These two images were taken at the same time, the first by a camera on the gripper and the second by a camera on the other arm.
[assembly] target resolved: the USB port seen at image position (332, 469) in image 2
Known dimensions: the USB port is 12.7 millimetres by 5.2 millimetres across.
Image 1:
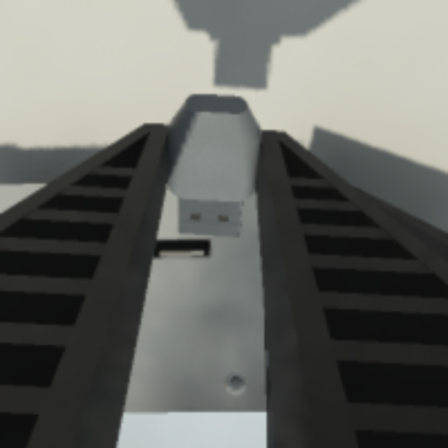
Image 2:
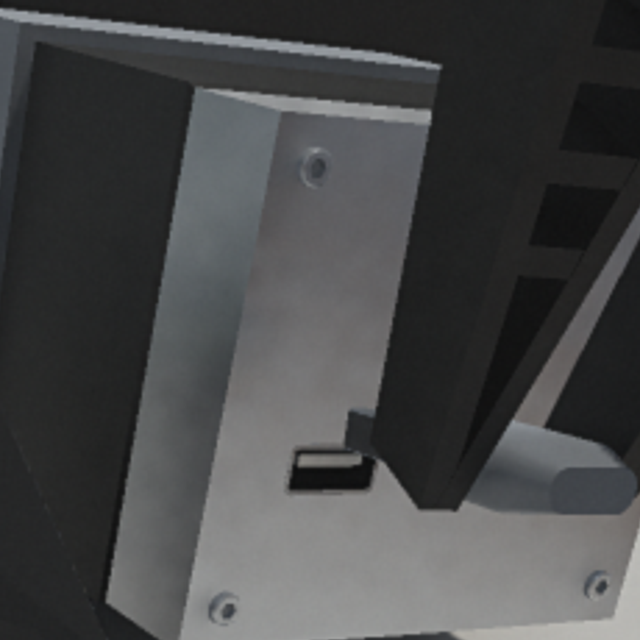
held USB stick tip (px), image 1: [209, 227]
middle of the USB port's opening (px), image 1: [181, 248]
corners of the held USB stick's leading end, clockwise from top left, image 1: [179, 216], [239, 220], [239, 237], [178, 234]
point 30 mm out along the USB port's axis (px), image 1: [169, 142]
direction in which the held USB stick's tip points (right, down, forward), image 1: [-0.06, 0.70, 0.71]
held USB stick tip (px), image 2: [390, 429]
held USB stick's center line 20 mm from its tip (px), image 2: [506, 464]
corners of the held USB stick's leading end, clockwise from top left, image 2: [347, 407], [438, 410], [431, 451], [341, 448]
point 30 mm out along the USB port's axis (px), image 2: [503, 555]
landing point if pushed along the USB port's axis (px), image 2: [300, 388]
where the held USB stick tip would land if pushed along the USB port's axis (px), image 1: [213, 282]
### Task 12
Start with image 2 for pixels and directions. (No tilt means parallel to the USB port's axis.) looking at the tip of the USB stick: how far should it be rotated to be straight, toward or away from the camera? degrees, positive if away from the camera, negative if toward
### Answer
-8°
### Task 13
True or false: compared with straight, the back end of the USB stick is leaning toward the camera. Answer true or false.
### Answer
true
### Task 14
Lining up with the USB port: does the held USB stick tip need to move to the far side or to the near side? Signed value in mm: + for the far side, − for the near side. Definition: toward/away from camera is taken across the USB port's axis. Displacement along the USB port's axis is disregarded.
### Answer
10.4
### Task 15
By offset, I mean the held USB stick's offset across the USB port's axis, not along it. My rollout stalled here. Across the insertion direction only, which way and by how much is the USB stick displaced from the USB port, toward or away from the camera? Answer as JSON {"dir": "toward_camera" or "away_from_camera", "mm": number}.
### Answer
{"dir": "toward_camera", "mm": 10.4}
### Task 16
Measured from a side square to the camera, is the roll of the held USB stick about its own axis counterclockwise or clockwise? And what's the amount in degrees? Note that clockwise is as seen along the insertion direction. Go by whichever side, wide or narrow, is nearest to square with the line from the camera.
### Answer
counterclockwise, 12 degrees
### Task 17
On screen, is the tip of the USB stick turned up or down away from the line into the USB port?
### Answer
down
